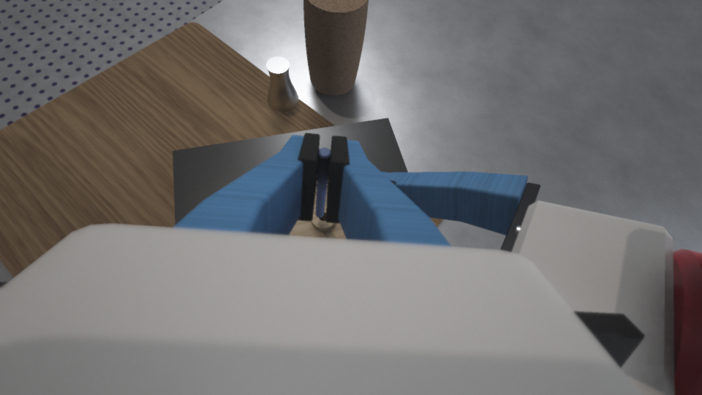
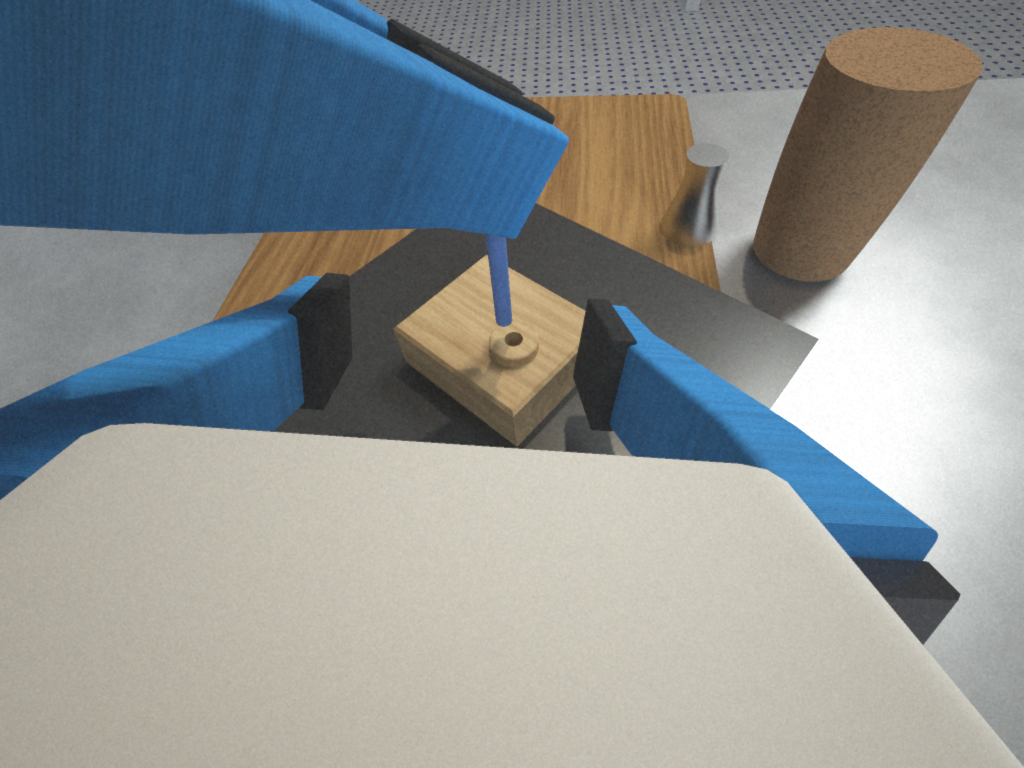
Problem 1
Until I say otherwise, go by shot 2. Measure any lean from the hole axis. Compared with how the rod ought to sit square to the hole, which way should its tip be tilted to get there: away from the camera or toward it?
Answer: Toward it

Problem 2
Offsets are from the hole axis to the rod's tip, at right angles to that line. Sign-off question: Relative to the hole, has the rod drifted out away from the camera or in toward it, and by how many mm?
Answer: Out away from the camera, 1.3 mm

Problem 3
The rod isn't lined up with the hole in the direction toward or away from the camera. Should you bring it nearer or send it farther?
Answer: Nearer

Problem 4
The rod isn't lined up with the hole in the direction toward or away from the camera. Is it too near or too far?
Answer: Too far

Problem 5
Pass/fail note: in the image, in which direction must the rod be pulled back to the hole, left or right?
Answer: Right
